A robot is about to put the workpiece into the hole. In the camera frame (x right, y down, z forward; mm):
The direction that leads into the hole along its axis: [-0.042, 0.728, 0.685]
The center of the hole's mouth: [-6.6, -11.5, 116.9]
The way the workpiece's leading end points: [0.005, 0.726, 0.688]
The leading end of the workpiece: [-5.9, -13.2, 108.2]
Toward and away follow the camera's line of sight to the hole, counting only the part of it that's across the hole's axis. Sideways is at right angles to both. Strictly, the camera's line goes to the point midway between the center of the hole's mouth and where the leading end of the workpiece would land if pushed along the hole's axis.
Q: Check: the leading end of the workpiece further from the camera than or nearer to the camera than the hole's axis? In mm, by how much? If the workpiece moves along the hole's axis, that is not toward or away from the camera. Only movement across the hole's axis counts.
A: 5.2 mm nearer
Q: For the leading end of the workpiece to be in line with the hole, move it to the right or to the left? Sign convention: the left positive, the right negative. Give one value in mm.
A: 0.2
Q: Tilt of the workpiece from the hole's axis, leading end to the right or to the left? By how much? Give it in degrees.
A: 2.7 degrees right
